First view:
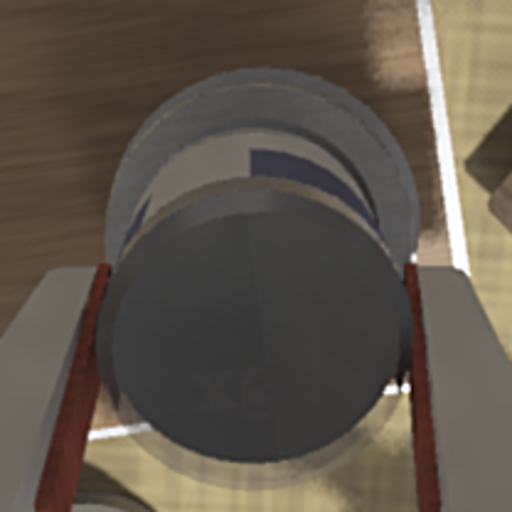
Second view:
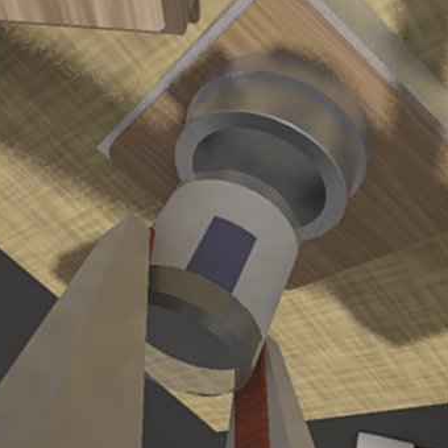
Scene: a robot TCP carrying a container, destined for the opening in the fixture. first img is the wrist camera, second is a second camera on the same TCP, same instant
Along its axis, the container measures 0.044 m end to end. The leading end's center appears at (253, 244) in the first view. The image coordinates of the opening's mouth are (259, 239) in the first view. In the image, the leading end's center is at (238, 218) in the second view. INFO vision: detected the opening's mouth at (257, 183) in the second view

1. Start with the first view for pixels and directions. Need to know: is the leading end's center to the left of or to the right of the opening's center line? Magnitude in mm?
Left, 0.1 mm
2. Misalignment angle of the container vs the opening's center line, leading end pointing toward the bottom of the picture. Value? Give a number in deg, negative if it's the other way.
-5
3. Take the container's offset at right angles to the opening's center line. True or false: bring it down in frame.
True
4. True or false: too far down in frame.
False
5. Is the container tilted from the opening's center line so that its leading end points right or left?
Left
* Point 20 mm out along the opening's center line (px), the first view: (250, 264)
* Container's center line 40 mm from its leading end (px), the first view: (256, 337)
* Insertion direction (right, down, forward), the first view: [-0.01, -0.13, 0.99]
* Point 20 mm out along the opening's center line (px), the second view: (232, 237)
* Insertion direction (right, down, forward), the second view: [0.34, -0.74, 0.58]
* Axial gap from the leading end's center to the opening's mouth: 12.6 mm
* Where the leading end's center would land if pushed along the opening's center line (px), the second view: (253, 184)
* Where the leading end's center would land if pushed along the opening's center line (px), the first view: (258, 229)
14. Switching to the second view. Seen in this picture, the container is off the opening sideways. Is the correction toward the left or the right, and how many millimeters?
Toward the right, 0.7 mm
